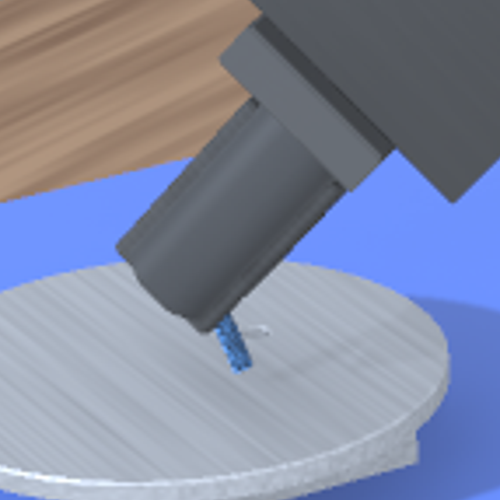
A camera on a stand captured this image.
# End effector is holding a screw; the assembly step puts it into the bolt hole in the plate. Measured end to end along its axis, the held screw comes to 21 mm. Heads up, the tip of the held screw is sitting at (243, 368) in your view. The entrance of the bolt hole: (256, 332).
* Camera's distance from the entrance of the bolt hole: 55.2 cm
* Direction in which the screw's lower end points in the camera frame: [0.37, 0.85, 0.38]
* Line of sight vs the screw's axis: 77°
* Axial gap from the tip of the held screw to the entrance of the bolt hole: 2.7 mm
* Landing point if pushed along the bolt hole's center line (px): (245, 388)
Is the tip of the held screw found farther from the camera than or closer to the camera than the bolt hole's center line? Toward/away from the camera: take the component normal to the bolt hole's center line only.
Closer
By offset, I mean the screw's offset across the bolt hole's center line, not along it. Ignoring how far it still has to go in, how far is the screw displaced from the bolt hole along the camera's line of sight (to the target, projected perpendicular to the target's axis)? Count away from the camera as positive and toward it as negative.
-17.2 mm
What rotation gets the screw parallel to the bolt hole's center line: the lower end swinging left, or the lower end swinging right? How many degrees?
19° left
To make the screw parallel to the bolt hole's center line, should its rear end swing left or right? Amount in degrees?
19° right
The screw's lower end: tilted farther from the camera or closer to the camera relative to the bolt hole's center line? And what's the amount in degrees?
Unclear from this view: somewhere between 36° closer and 2° farther. I'd look again from closer, or from another side.
